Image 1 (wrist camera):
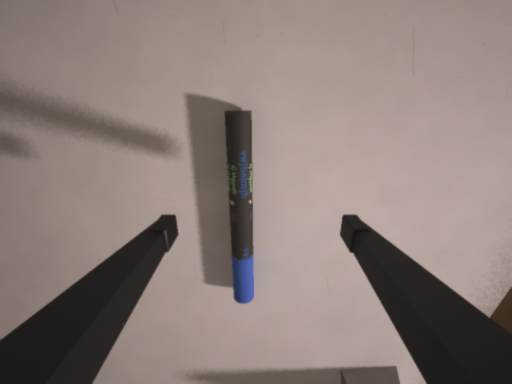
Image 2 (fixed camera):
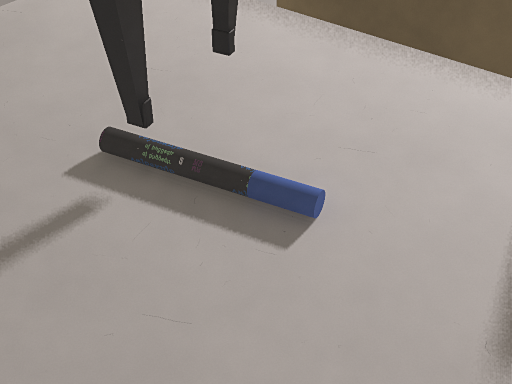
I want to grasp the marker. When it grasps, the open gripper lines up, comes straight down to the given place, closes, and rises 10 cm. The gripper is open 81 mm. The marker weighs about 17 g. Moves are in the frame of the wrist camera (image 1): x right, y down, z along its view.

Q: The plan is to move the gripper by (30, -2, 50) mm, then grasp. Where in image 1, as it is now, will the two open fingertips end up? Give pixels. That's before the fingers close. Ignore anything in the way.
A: (243, 212) and (359, 212)

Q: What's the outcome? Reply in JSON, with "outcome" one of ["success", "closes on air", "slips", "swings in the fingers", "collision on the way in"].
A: {"outcome": "collision on the way in"}
